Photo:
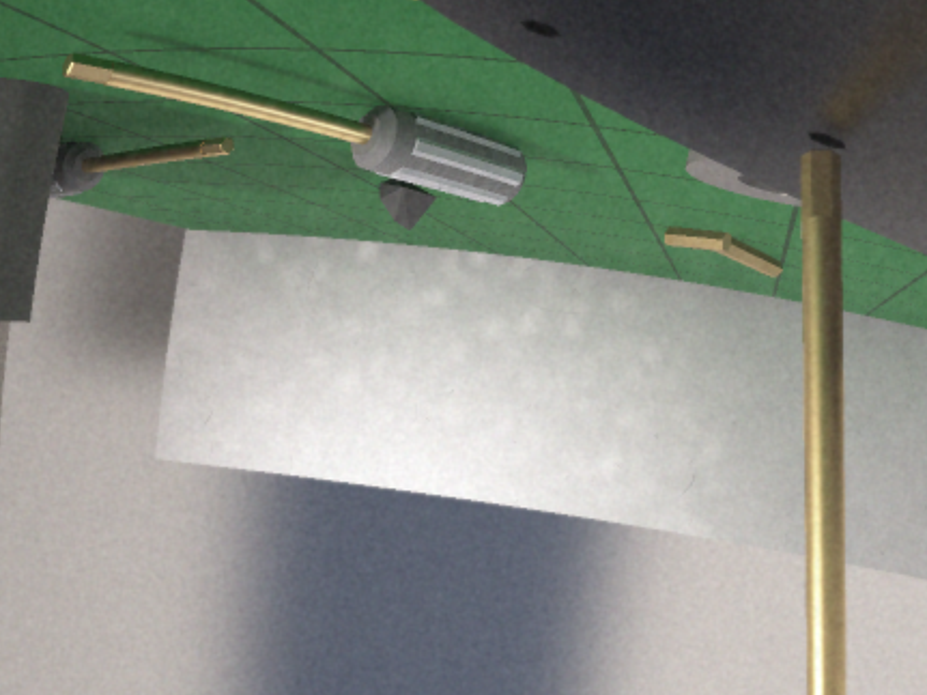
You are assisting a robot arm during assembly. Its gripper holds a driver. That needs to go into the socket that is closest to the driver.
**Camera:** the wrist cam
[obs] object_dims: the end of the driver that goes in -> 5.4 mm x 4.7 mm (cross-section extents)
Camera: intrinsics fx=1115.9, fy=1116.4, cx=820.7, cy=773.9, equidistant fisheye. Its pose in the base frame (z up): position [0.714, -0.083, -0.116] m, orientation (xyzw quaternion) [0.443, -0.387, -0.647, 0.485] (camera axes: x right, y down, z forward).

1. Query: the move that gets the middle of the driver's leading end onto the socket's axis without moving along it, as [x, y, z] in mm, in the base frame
[-0.3, 0.0, 0.0]
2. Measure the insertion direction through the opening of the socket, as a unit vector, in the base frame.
[-0.07, -0.14, -0.99]
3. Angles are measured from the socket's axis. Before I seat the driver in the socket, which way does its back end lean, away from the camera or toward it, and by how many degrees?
Toward the camera, by 4 degrees.
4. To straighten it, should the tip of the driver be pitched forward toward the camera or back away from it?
The tip should be pitched forward toward the camera.
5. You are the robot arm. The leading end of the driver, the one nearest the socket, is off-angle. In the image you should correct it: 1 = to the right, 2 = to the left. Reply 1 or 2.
1
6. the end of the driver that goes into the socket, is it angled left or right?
left
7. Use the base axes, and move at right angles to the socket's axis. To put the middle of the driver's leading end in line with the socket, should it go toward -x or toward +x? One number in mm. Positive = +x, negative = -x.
-0.3
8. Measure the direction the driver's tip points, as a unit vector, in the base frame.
[-0.06, 0.22, -0.97]
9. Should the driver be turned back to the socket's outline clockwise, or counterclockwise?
clockwise
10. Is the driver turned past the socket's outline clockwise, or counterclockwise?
counterclockwise
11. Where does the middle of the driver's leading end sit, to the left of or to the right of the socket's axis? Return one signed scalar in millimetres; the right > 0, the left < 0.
-0.1
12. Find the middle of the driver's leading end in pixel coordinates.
(820, 154)
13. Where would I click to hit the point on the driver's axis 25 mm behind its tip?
(822, 326)
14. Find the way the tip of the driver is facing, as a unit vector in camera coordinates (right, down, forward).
[-0.01, -0.97, -0.23]
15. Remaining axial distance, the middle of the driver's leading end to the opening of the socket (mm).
2.3 mm
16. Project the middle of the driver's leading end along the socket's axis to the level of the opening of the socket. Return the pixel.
(826, 139)
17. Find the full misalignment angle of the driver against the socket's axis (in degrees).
21
